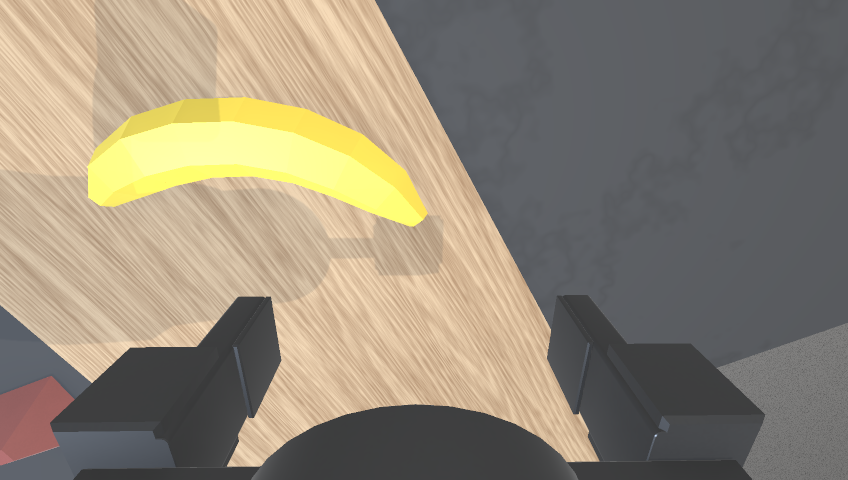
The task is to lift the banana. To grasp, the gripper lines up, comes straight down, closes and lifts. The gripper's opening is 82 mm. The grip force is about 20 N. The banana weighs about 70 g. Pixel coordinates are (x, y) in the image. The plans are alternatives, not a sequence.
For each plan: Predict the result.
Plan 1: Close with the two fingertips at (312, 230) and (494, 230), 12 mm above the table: It slips out as the fingers close.
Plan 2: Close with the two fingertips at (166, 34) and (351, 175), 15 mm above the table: A finger hits the banana on the way in.
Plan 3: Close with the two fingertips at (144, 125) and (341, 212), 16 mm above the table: A finger hits the banana on the way in.
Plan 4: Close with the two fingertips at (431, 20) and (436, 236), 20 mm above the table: The fingers miss it, and close on air.
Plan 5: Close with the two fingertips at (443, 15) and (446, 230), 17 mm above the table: The fingers miss it, and close on air.
